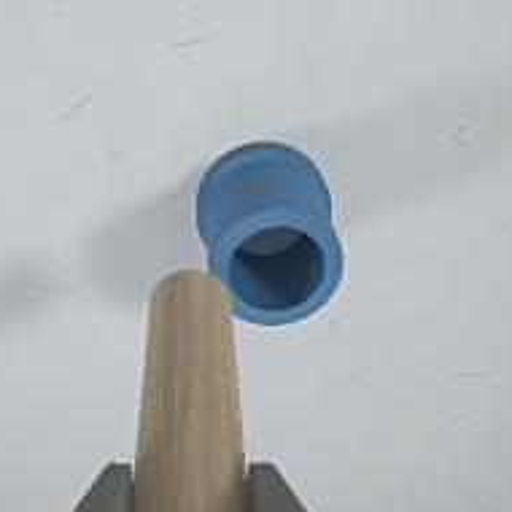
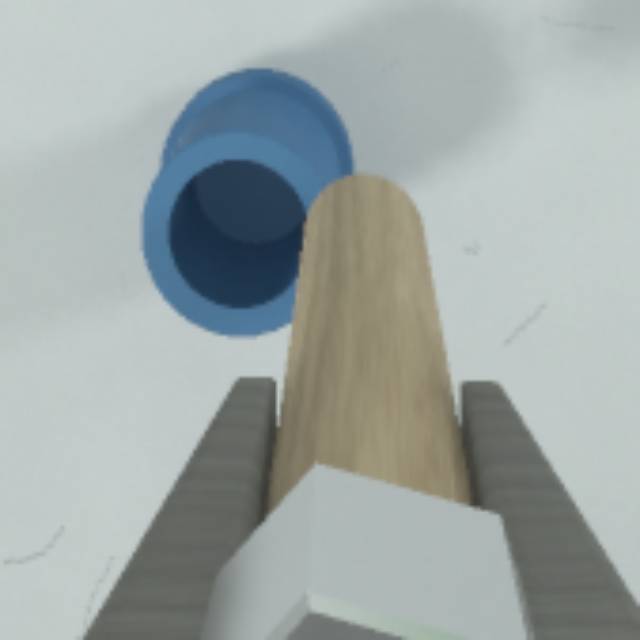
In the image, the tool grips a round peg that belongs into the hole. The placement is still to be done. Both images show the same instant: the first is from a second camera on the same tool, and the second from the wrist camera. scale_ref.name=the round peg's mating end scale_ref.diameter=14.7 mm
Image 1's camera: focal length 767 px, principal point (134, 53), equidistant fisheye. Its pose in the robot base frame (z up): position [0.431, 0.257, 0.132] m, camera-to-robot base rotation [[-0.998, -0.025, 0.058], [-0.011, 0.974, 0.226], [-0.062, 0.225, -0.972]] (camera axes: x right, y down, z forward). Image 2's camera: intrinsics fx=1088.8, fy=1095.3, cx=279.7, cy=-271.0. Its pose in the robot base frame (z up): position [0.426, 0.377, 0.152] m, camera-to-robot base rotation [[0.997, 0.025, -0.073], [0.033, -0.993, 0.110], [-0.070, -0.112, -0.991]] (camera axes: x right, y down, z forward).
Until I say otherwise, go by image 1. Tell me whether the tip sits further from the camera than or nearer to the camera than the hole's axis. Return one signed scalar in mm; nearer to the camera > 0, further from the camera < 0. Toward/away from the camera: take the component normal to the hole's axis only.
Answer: -0.5
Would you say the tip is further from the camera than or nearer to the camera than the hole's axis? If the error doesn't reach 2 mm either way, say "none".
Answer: none
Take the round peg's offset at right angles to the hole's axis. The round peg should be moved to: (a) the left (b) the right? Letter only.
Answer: b
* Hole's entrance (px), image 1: (276, 270)
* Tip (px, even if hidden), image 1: (190, 299)
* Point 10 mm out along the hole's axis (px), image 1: (282, 297)
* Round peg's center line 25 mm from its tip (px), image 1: (190, 381)
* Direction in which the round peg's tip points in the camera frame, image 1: [0.06, -0.22, 0.97]
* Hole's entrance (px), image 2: (238, 233)
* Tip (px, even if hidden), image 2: (364, 231)
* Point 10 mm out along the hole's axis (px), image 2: (229, 261)
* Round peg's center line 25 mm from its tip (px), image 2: (366, 315)
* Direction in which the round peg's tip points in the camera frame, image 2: [0.07, 0.11, 0.99]
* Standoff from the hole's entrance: 6.0 mm
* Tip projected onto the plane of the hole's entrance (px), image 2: (364, 215)
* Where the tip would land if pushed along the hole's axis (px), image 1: (190, 283)
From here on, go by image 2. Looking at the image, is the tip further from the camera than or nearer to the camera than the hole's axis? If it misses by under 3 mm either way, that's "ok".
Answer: Nearer
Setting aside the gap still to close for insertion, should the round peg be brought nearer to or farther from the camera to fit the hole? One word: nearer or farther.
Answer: farther
